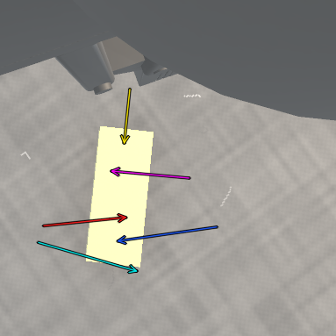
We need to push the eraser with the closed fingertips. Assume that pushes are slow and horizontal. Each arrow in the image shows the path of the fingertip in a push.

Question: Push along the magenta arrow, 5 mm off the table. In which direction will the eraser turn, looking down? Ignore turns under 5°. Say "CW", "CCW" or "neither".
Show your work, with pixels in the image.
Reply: The push goes from (189, 178) to (111, 171).
In the image, it goes mostly left.
The center of mass is at (118, 196).
The push's line passes above the center of mass.
Pushing left, above the center of mass, turns it counterclockwise.
Answer: CCW
